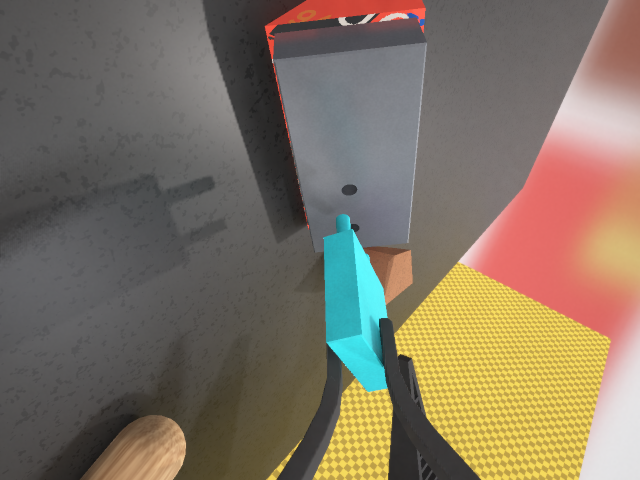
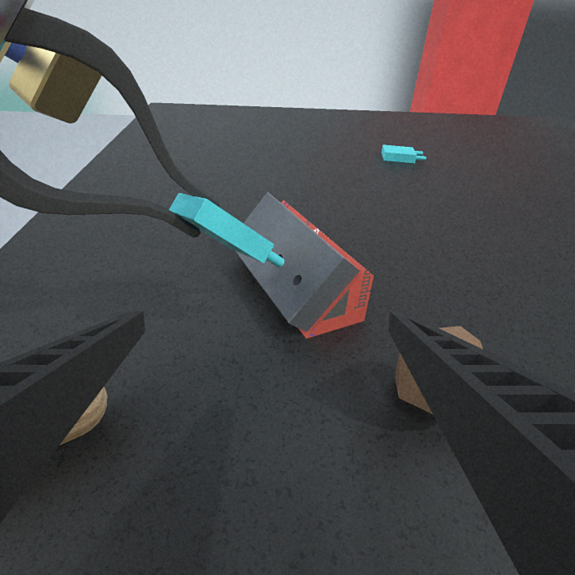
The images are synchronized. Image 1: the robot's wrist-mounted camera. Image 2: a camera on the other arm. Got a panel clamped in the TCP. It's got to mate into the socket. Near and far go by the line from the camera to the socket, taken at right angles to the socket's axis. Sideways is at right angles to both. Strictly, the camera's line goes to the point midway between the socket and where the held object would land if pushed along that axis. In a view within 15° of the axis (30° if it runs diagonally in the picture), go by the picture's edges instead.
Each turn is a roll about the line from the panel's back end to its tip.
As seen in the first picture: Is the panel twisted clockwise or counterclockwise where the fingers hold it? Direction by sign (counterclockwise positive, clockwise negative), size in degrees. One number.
+16
